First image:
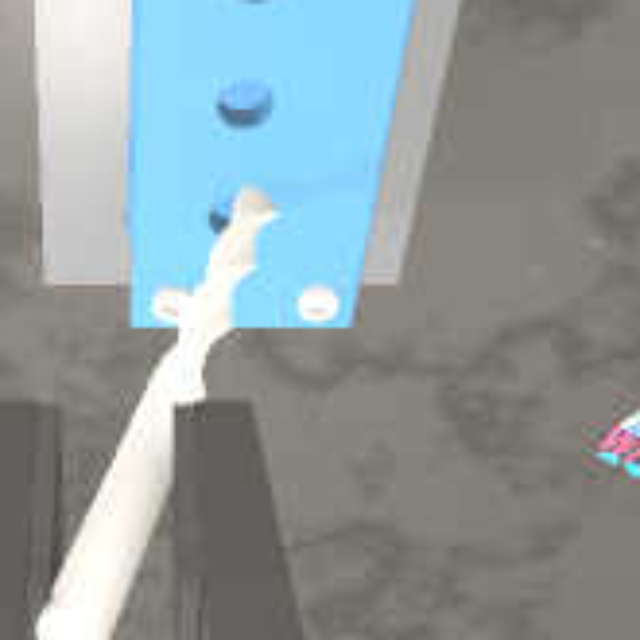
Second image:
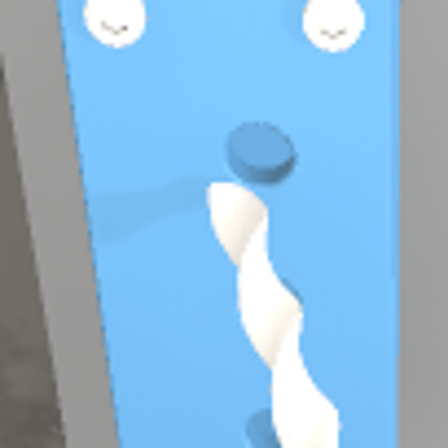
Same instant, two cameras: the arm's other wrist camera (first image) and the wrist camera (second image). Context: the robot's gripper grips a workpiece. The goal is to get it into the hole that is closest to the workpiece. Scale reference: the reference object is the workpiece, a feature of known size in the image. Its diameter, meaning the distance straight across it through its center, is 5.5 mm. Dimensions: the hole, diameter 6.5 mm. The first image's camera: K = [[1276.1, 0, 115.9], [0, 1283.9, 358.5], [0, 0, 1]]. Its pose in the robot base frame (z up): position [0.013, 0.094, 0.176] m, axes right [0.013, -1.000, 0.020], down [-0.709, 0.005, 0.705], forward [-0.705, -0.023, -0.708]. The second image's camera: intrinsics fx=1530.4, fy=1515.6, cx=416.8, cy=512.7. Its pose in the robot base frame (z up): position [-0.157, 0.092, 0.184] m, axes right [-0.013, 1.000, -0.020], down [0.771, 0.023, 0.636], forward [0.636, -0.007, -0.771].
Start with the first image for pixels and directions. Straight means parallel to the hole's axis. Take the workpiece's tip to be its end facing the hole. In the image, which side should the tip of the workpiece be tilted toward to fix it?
Left
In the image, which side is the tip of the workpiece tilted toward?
Right
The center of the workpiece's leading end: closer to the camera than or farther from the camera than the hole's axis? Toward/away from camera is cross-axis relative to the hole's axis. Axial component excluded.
Closer
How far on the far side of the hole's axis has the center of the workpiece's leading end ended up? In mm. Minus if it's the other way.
-3.0
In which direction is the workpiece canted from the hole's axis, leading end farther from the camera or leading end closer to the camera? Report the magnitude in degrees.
Farther, 15 degrees
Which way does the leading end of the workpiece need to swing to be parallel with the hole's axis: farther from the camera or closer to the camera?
Closer
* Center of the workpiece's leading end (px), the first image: (259, 201)
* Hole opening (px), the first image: (236, 218)
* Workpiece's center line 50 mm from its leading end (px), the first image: (161, 427)
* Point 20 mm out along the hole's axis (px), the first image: (250, 326)
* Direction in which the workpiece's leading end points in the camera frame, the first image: [0.27, -0.52, 0.81]
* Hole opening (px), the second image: (258, 157)
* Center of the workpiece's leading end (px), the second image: (233, 195)
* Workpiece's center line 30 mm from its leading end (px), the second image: (304, 413)
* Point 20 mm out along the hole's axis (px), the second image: (235, 261)
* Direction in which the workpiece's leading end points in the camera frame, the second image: [-0.27, -0.75, 0.60]
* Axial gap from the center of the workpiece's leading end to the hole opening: 1.1 mm
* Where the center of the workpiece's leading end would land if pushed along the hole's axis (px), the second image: (235, 190)
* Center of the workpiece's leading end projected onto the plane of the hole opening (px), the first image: (258, 195)
